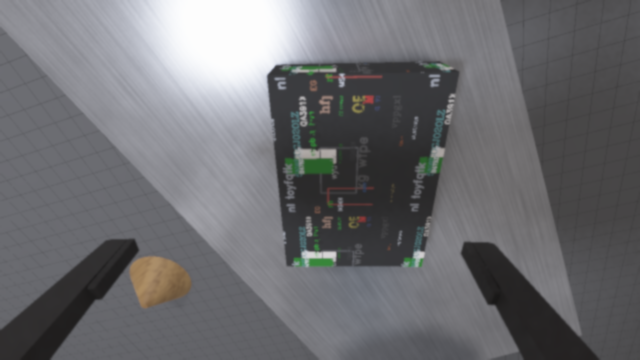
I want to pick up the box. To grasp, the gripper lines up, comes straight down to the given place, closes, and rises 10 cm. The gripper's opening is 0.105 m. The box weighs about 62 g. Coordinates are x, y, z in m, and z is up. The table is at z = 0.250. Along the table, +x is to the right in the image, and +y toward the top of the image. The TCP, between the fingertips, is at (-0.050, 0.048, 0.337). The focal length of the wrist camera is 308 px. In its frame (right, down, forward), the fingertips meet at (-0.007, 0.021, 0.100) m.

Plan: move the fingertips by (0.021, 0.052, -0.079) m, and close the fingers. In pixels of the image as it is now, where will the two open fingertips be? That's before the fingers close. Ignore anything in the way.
(240, 45) and (468, 43)

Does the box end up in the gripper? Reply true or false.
false
